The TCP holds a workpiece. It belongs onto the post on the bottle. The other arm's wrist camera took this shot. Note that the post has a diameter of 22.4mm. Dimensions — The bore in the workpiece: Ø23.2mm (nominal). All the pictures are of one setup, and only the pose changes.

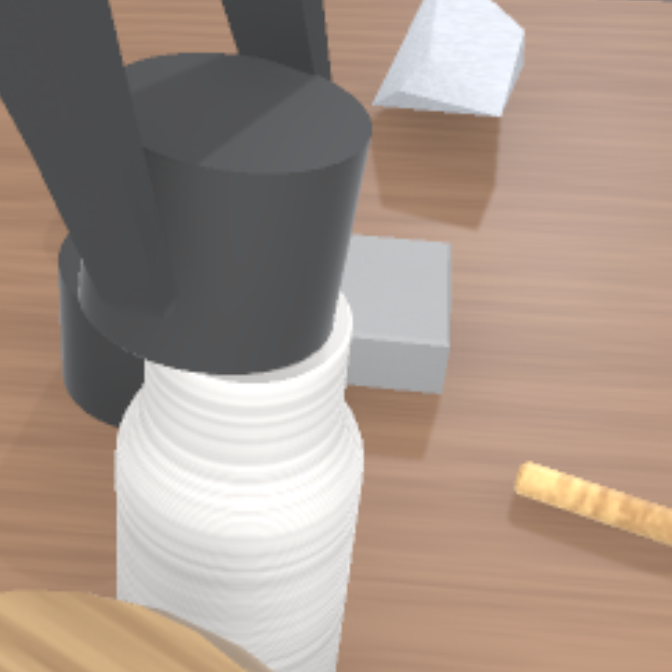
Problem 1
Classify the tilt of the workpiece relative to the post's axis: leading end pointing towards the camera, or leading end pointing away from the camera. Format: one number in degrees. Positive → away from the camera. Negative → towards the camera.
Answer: -10
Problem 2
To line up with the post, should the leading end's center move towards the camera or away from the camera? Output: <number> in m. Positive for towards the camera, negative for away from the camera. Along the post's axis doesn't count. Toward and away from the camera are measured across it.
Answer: -0.0019
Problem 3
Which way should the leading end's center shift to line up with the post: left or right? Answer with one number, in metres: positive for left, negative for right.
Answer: -0.0046
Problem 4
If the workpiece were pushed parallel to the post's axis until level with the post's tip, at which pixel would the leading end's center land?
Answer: (204, 323)

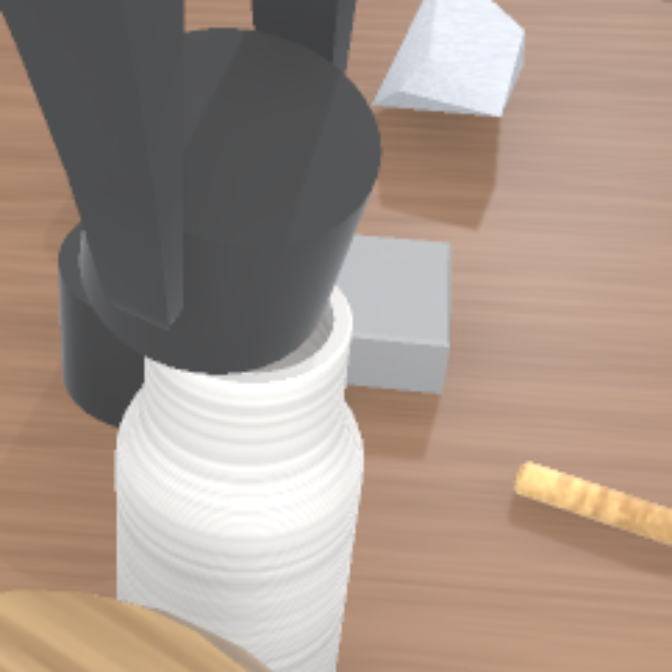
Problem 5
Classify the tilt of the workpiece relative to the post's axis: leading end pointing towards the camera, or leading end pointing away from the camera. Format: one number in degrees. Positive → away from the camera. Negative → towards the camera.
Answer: +14
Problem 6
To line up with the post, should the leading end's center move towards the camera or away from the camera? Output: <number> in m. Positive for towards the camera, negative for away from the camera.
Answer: +0.0025
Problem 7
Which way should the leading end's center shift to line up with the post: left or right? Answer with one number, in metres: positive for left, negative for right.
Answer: -0.0049
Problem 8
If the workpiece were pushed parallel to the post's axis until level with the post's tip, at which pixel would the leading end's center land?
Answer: (203, 296)

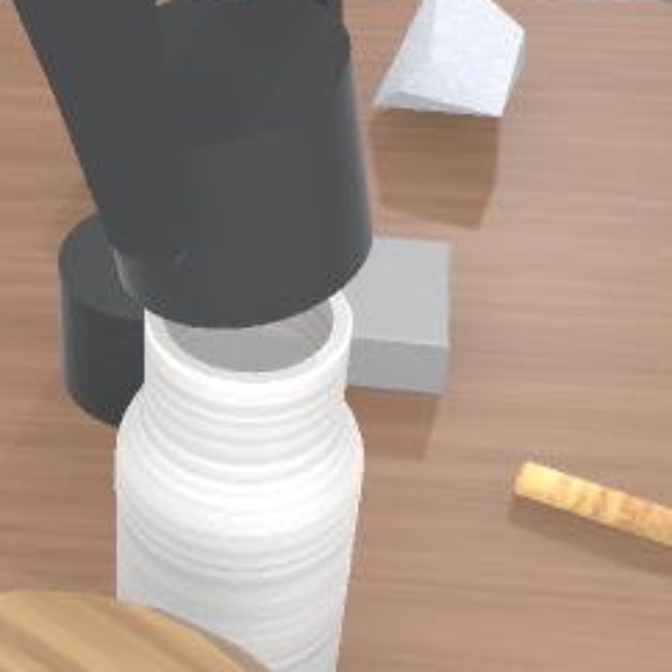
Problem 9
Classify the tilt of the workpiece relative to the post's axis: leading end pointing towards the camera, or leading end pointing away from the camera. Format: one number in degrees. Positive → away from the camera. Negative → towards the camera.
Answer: 0
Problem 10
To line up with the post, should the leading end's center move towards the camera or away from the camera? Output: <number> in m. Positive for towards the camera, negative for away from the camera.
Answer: +0.0023
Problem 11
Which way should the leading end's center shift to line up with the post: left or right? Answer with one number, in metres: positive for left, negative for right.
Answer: -0.0009
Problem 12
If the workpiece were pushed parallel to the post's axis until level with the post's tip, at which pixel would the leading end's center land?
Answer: (240, 299)

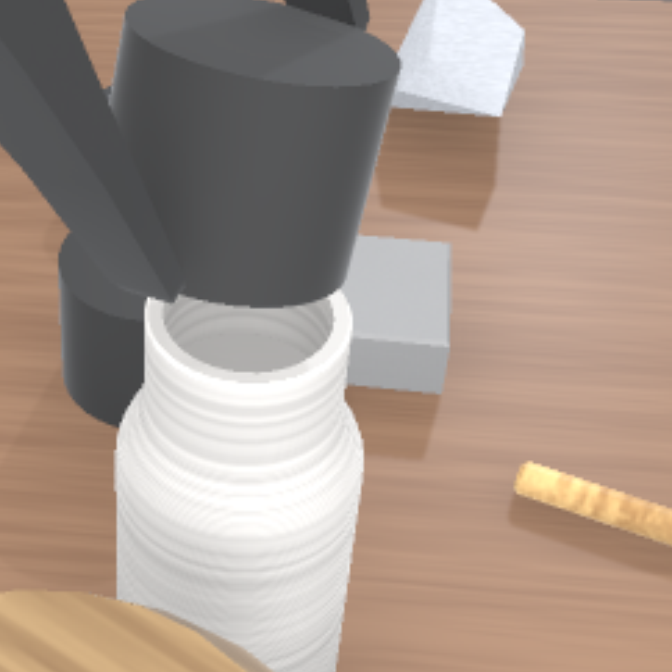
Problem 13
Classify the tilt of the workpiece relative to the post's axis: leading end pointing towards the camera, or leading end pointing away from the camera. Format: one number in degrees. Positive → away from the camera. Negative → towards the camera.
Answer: -16
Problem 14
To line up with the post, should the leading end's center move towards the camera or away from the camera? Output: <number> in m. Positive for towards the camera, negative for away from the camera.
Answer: -0.0014
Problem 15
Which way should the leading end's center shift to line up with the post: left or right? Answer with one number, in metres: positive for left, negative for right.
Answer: -0.0037
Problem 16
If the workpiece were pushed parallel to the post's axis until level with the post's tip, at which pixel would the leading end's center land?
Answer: (213, 320)

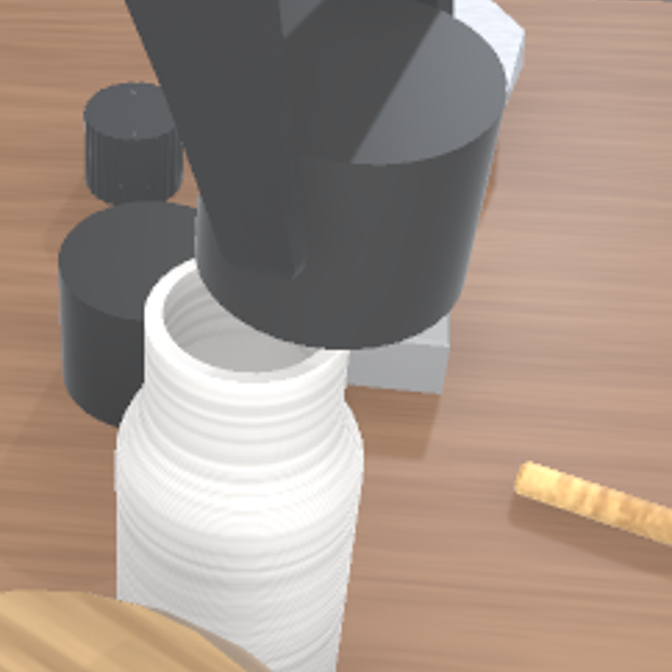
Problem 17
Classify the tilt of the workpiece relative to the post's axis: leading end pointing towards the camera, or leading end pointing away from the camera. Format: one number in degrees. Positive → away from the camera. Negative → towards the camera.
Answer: +2
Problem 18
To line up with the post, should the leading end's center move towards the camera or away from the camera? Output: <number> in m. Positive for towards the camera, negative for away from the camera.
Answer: -0.0033
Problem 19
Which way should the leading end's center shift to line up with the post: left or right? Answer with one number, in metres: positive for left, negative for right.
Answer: +0.0078
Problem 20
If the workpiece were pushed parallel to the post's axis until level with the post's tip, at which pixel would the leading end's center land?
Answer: (320, 340)

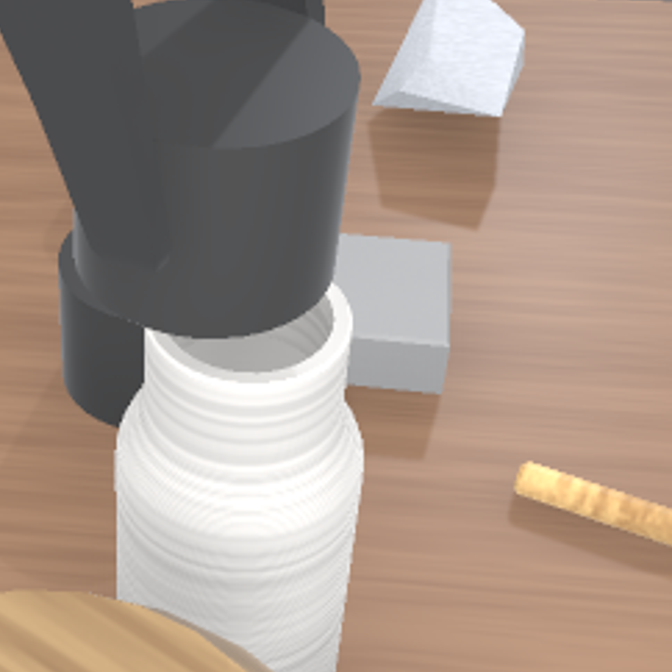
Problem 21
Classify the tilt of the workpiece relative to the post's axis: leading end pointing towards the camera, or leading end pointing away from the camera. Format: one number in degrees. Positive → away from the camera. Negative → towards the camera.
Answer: -2
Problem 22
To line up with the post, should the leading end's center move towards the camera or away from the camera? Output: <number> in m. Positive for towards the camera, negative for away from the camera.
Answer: -0.0007
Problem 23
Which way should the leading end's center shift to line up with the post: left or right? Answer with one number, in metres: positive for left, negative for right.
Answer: -0.0050
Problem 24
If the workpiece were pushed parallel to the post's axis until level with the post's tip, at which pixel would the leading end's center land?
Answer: (201, 315)

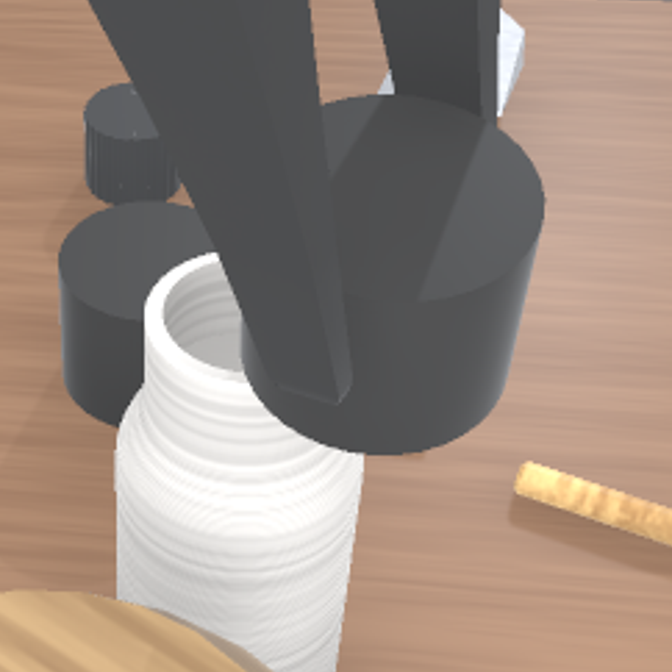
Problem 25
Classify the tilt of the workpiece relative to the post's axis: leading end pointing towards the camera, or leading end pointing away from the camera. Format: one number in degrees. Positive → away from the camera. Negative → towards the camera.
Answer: +7
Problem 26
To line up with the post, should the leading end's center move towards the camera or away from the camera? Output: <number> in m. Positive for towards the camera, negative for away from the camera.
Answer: -0.0067
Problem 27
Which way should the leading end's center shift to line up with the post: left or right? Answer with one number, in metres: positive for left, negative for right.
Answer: +0.0133
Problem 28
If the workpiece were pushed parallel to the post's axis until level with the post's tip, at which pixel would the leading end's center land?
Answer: (370, 368)

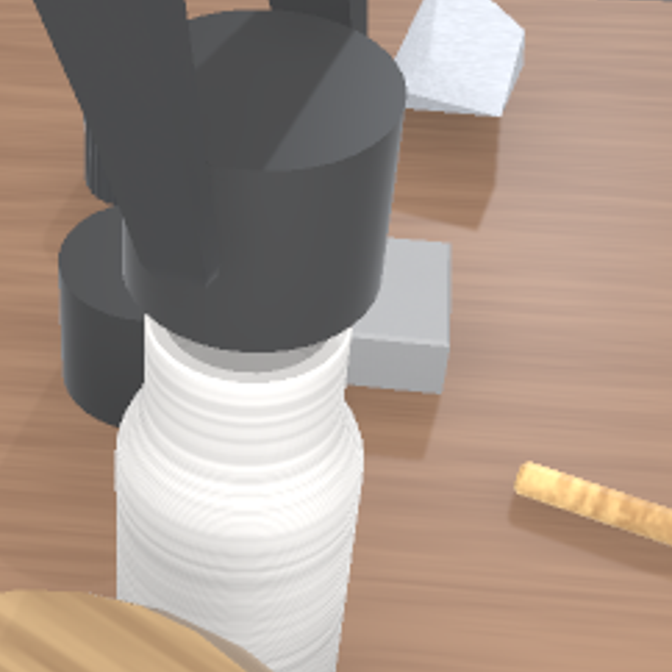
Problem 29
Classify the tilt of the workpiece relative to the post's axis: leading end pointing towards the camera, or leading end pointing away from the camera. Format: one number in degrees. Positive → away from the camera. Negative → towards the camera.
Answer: 0
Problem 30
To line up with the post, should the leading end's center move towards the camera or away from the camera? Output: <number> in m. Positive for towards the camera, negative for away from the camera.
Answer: 0.0000
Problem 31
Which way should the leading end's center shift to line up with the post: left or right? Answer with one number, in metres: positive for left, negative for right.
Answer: 0.0000
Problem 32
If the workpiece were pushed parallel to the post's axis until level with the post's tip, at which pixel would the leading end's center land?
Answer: (248, 313)
